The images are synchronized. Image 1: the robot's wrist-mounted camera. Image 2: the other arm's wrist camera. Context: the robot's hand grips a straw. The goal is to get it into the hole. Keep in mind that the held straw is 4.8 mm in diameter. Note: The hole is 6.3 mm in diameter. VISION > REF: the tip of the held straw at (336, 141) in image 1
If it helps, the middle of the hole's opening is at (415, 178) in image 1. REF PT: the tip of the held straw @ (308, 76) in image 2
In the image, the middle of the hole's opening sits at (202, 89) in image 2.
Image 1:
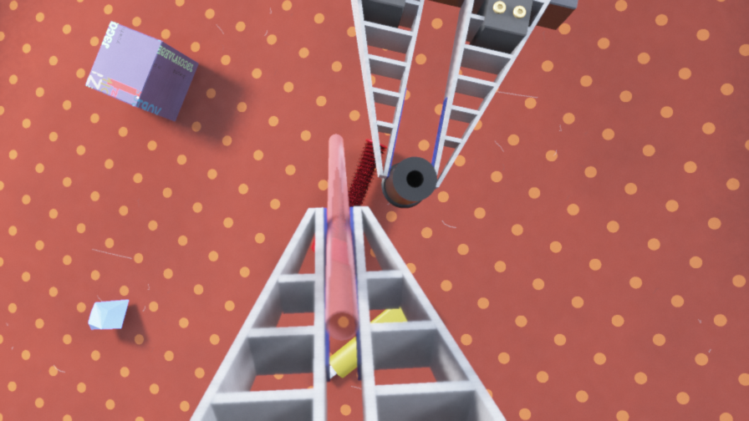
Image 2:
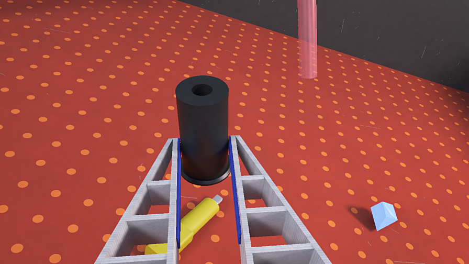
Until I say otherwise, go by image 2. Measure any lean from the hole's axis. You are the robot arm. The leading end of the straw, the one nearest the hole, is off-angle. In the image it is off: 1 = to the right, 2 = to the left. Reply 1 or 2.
1
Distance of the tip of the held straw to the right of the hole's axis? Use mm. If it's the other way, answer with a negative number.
30.6
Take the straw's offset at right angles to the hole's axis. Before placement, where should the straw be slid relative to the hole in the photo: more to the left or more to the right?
It should be slid more to the left.
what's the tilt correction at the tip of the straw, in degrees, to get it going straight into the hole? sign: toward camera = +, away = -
-19°
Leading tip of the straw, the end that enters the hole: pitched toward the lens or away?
Toward the lens
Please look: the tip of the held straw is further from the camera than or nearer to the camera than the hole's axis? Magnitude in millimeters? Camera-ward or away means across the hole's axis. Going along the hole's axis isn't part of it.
nearer, 1.3 mm
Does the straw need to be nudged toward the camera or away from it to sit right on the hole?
Away from it
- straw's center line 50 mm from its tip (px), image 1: (337, 180)
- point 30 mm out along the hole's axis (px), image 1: (427, 171)
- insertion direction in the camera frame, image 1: [-0.07, 0.03, 1.00]
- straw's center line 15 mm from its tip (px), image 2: (307, 21)
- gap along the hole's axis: 7.3 mm
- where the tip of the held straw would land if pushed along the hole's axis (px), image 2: (304, 97)
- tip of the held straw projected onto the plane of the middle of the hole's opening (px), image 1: (336, 144)
